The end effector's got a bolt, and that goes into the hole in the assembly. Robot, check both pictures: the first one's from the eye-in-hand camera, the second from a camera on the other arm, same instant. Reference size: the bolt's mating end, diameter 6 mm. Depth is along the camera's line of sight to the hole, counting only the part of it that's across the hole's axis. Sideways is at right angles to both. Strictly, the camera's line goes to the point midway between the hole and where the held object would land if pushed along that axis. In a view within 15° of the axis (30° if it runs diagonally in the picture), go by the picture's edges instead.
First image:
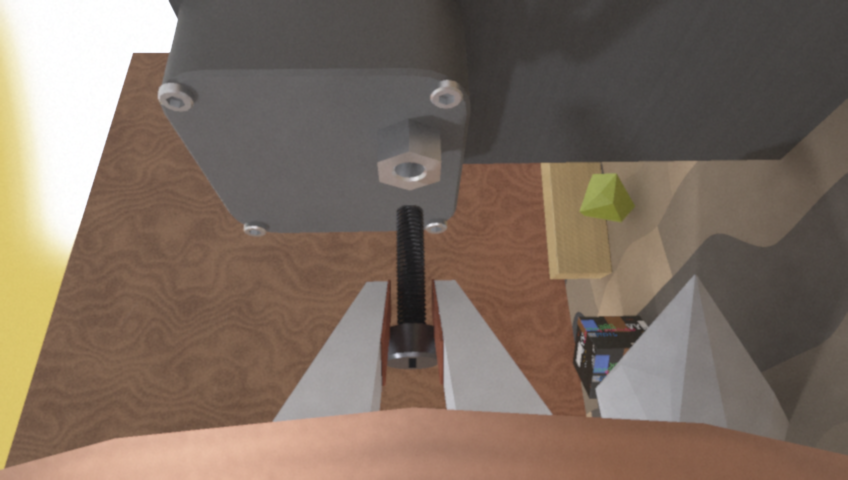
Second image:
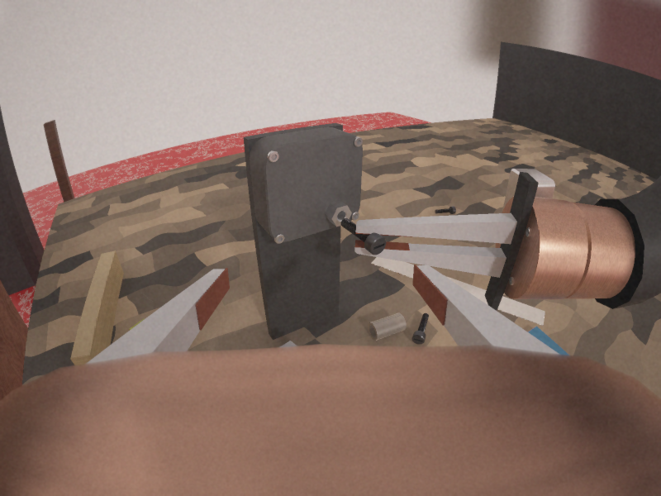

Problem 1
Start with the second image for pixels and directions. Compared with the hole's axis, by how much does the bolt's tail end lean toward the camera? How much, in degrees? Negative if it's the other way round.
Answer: -0.8
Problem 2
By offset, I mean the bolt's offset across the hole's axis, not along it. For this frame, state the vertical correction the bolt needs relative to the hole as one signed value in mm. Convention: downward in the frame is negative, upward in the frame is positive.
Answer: +2 mm
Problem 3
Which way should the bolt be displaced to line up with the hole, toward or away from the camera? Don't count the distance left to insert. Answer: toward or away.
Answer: away
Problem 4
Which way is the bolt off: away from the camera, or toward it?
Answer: toward
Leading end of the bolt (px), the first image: (409, 210)
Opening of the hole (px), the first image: (409, 172)
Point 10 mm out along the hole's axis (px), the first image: (410, 213)
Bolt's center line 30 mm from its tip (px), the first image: (412, 348)
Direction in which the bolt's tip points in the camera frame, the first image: [-0.03, -0.90, 0.44]
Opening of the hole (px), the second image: (342, 216)
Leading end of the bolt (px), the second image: (344, 222)
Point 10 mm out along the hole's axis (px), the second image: (351, 222)
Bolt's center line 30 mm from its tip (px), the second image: (375, 244)
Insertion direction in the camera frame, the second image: [-0.53, -0.45, 0.72]
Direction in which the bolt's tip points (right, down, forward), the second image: [-0.55, -0.44, 0.71]
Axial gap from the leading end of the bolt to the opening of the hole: 8 mm
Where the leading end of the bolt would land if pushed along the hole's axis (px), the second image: (337, 217)
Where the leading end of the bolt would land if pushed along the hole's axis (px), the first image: (409, 180)
